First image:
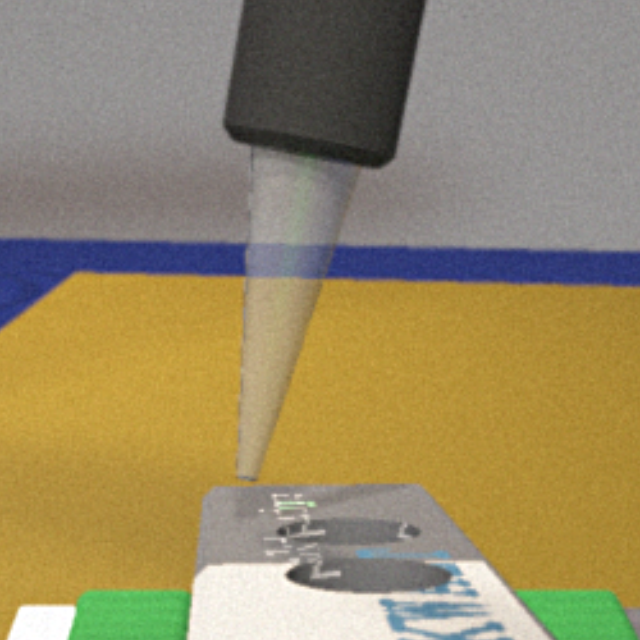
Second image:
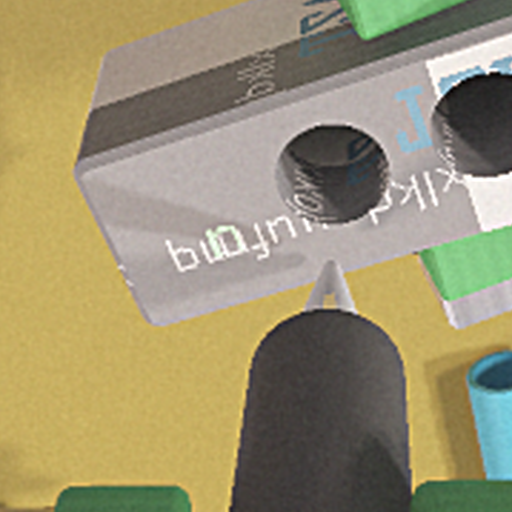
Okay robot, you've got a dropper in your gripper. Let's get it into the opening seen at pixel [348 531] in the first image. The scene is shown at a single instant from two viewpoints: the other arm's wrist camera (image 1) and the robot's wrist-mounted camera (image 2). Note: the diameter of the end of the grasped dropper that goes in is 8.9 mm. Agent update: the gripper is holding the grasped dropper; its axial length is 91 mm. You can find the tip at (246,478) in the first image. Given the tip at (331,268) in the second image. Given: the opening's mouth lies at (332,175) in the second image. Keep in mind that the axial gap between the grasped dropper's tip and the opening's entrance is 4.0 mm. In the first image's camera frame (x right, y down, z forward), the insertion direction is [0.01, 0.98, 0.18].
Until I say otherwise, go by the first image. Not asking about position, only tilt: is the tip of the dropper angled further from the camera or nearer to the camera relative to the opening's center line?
Further
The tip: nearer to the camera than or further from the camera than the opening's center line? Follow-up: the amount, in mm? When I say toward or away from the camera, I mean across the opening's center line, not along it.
2.5 mm further
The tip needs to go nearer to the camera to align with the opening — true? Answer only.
Yes
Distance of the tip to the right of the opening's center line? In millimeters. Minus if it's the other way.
-8.3
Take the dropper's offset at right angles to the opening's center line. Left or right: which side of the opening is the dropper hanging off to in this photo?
left
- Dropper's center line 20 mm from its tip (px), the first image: (291,236)
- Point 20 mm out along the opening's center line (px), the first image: (349,282)
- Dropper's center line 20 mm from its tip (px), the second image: (328,346)
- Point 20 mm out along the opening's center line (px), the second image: (332,281)
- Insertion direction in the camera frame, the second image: [0.08, -0.61, 0.79]
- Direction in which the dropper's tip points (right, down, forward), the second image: [0.11, -0.44, 0.89]
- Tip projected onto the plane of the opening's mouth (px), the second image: (331,247)
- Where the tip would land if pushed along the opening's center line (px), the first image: (247,526)
